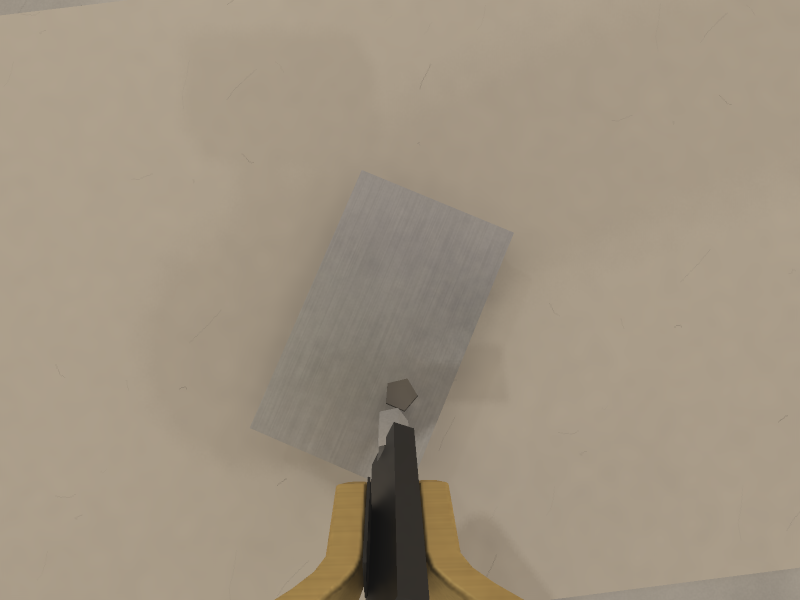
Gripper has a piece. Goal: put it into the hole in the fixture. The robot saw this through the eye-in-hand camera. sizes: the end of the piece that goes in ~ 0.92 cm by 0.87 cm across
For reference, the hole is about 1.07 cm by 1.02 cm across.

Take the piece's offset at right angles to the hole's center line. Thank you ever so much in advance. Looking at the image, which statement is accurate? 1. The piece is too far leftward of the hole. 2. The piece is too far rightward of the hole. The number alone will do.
1

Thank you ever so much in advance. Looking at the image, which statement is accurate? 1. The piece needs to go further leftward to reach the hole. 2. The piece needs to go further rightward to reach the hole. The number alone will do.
2

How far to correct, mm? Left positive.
-2.6 mm

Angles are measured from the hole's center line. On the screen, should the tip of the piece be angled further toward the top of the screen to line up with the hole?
No

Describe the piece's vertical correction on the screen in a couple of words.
Move it up
